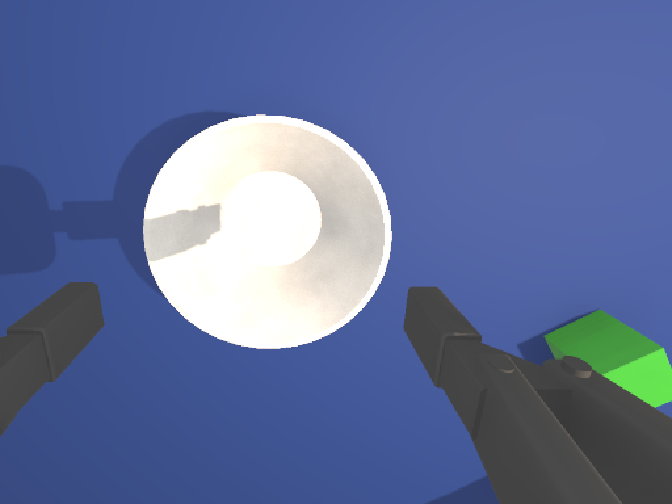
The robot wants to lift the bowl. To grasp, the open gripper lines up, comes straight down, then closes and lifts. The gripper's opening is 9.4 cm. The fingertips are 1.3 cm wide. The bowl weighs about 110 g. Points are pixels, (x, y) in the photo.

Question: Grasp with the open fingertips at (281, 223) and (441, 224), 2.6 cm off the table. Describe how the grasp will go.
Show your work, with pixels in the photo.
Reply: Way in: clear.
The fingers overlap it by 1.9 cm from their tips.
Width at the pads: 1.7 cm
Once gripped, the pads press on it about 20° from head-on.
Weight: about 110 g
Center of mass: (269, 228), 5.8 cm horizontally from the middle of where it's gripped
That's more twist than the pads can resist.
Answer: It swings in the fingers, since they grip too far from its center of mass.
